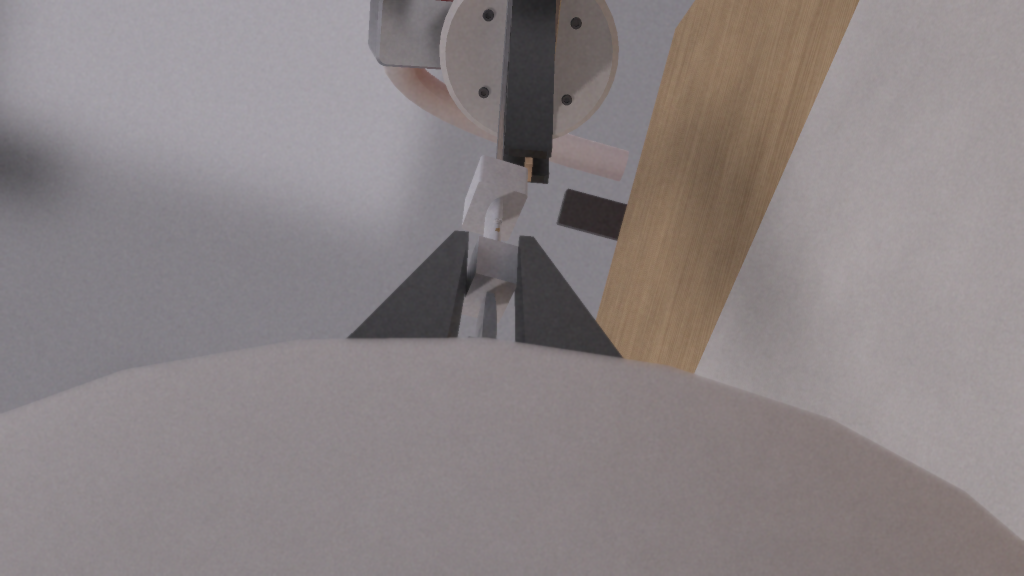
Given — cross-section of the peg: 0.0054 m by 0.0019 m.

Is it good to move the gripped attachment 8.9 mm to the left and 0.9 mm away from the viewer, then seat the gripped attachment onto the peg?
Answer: No. That move goes the wrong way. Tilt the gripped attachment's tail end 13° toward the viewer, pivoting on its leading end. Roll it 15° anticlockwise, as seen from its tail end. Move the gripped attachment 8.9 mm to the right and 0.9 mm away from the viewer. Then push it straight on.
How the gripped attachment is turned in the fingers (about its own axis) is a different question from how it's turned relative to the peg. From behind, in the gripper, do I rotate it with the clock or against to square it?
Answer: against
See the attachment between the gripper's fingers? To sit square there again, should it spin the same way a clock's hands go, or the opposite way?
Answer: It should spin the opposite way to a clock's hands, by 15°.
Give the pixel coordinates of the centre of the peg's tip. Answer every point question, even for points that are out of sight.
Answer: (528, 172)
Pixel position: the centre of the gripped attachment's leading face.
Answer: (495, 184)
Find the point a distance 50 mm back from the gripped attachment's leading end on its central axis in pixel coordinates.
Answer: (486, 318)
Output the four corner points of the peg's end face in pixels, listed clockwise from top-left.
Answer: (525, 163), (532, 164), (530, 181), (524, 181)
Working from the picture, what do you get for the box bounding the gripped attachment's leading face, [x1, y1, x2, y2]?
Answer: [464, 153, 528, 214]
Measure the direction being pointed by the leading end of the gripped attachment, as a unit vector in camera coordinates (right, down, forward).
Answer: [0.03, -0.70, 0.71]
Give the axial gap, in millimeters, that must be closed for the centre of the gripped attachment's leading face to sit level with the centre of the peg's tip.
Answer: 12.1 mm
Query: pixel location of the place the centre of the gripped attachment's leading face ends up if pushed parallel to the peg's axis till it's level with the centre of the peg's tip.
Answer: (497, 168)
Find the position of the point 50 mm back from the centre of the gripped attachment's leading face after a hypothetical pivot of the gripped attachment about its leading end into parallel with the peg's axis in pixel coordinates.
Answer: (485, 279)
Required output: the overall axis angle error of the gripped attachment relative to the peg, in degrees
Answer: 13°
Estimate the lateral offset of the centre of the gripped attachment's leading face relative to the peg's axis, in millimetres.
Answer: 8.9 mm
